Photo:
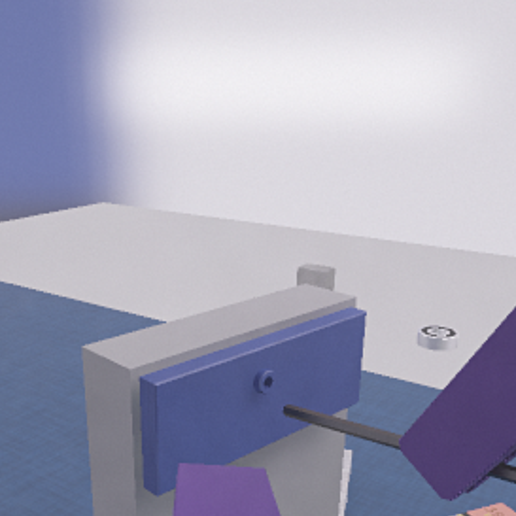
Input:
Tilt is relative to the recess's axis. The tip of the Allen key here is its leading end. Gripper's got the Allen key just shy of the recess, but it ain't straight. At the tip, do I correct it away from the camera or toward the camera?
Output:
Toward
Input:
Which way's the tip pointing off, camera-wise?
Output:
Away from the camera.
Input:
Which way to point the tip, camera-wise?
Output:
Toward the camera.
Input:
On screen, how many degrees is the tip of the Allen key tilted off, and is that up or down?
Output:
6°, down
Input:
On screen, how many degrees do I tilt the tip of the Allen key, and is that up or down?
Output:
6°, up
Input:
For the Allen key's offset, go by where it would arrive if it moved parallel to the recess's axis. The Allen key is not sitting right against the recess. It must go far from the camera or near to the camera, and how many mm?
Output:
Far from the camera, by 3 mm.
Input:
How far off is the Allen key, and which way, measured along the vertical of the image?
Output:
5 mm toward the bottom
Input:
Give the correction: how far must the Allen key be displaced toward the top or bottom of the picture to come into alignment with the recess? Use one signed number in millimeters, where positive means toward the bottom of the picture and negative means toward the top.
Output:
-5 mm
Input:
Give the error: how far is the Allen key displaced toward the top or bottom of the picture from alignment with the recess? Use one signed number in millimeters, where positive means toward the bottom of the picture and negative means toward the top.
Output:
+5 mm
